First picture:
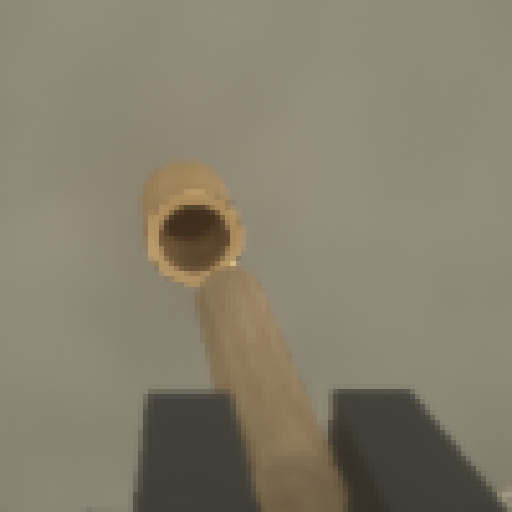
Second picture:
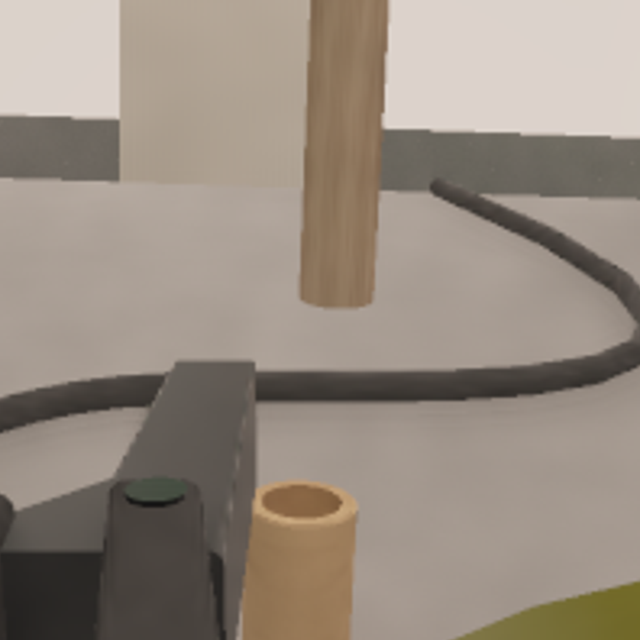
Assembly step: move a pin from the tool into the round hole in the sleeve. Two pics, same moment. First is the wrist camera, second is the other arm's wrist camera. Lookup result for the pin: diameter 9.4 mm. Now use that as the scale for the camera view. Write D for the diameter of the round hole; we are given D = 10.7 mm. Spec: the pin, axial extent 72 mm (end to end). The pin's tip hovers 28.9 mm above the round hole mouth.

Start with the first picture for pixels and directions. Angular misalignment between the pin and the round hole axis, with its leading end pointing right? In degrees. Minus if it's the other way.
0.0
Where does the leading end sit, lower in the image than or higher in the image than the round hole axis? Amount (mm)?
2.4 mm lower
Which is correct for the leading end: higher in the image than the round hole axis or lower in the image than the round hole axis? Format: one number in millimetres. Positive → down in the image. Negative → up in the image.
2.4
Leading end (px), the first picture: [230, 301]
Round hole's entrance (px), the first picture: [194, 238]
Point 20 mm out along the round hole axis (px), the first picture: [203, 268]
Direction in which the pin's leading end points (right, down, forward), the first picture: [0.00, -0.28, 0.96]
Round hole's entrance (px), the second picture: [301, 501]
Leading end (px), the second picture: [336, 298]
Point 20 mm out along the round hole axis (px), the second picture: [307, 358]
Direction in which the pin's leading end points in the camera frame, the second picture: [-0.04, 0.95, 0.30]
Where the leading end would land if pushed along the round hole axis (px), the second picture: [326, 509]
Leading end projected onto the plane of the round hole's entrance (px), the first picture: [214, 254]
